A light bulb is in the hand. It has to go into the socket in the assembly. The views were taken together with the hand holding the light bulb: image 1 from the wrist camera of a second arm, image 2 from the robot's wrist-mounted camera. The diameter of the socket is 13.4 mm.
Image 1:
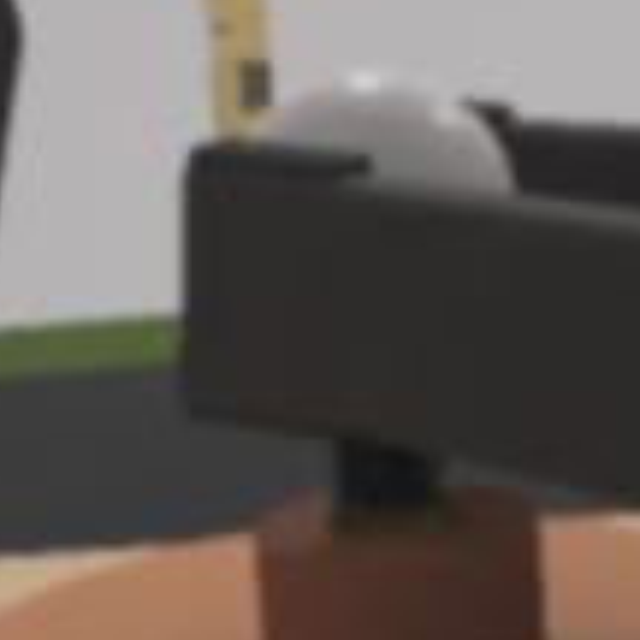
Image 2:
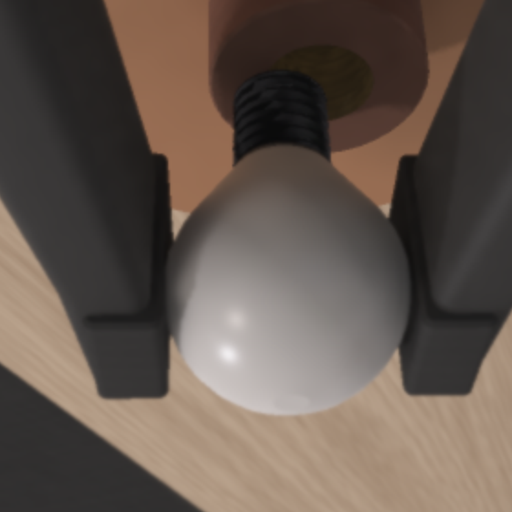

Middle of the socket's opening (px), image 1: (397, 518)
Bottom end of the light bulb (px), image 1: (391, 502)
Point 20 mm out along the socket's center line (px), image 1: (382, 310)
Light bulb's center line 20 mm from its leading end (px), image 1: (377, 299)
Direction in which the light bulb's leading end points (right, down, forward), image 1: [0.04, 0.98, 0.21]
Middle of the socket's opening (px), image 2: (318, 85)
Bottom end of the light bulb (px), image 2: (279, 100)
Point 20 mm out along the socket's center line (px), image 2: (327, 219)
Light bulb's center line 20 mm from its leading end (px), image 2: (284, 234)
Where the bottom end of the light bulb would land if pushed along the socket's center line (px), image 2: (279, 100)
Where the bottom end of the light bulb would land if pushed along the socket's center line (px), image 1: (391, 503)
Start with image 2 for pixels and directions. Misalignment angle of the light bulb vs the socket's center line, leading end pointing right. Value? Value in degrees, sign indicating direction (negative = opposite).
0
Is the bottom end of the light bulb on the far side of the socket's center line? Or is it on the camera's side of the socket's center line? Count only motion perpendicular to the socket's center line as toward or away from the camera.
Far side
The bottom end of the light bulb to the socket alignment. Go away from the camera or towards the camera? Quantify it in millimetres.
2.2 mm towards
